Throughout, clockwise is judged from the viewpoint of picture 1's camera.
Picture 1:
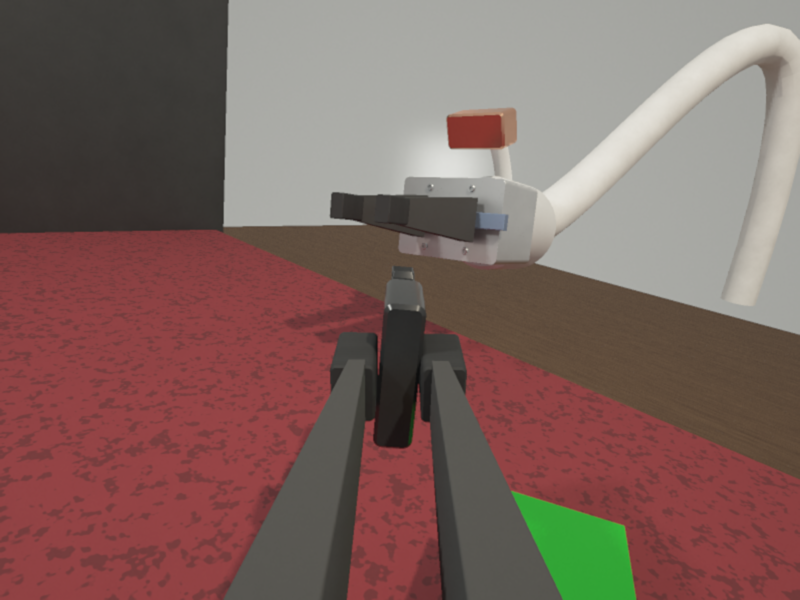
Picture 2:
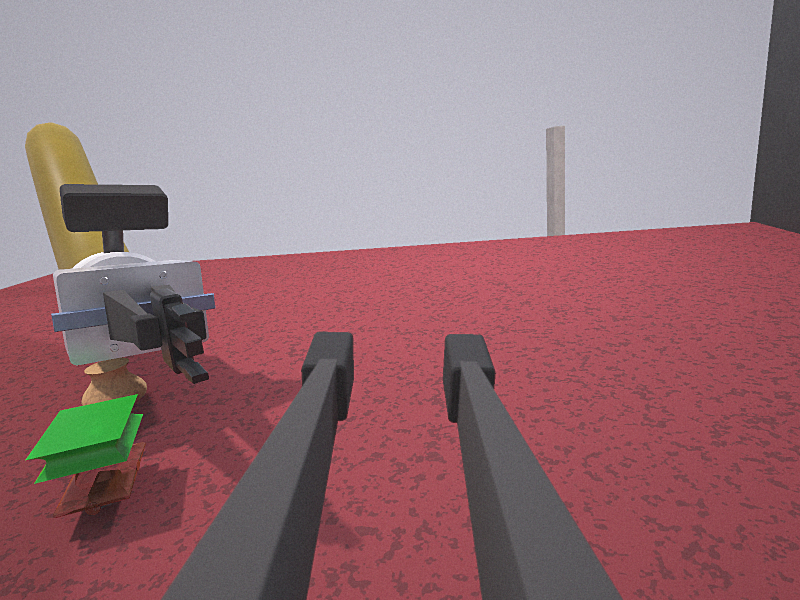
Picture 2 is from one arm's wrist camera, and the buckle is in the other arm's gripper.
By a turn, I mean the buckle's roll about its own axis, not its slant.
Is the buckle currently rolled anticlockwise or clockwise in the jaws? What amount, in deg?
4.2° clockwise
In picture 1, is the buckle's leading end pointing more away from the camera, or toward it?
Away
